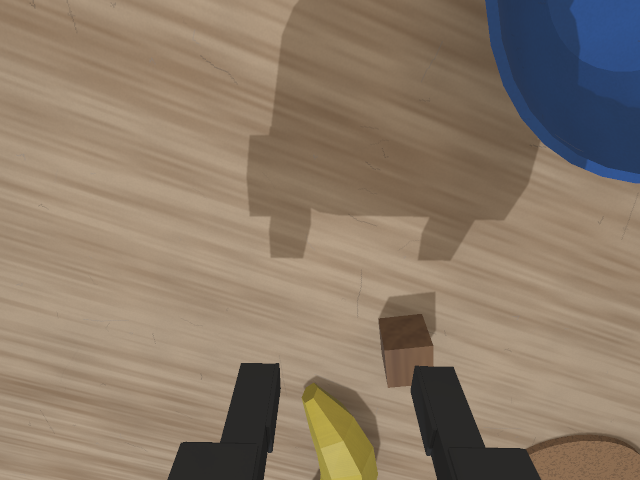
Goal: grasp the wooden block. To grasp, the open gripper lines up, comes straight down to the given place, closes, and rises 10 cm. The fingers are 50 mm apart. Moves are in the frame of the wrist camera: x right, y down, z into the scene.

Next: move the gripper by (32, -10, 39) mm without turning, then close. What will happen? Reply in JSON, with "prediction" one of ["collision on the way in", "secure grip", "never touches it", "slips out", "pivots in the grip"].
{"prediction": "secure grip"}

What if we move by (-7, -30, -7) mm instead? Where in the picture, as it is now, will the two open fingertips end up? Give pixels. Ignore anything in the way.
(259, 300) and (397, 302)

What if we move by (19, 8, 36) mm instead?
(327, 363) and (432, 365)

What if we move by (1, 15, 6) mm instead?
(285, 409) and (412, 411)
